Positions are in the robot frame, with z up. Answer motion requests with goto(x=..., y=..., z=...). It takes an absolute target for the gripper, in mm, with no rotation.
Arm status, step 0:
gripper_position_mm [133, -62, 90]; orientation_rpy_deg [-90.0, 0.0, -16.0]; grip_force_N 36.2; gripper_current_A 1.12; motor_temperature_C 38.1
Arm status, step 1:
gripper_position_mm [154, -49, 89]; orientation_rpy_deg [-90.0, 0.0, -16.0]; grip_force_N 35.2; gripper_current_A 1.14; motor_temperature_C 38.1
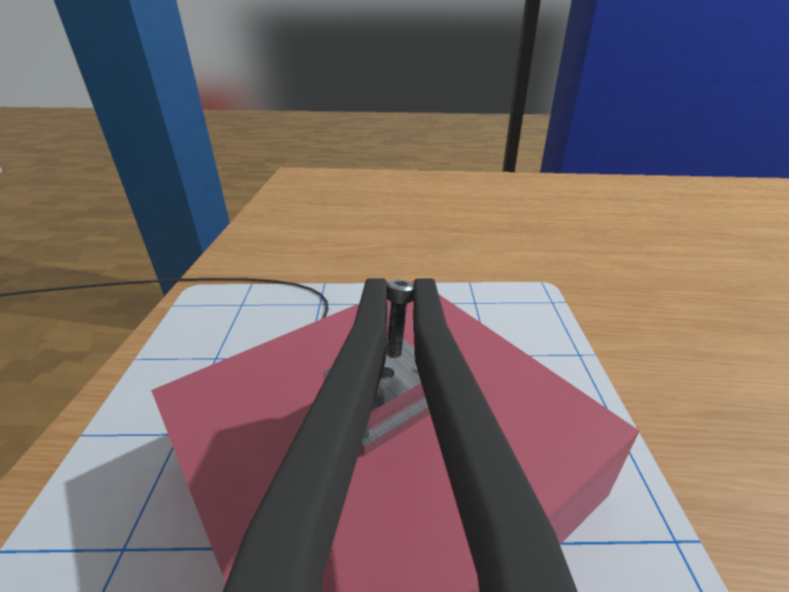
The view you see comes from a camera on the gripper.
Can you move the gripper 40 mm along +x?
goto(x=194, y=-49, z=89)
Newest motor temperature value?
38.1 C
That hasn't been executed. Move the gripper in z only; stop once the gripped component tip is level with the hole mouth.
goto(x=154, y=-49, z=82)
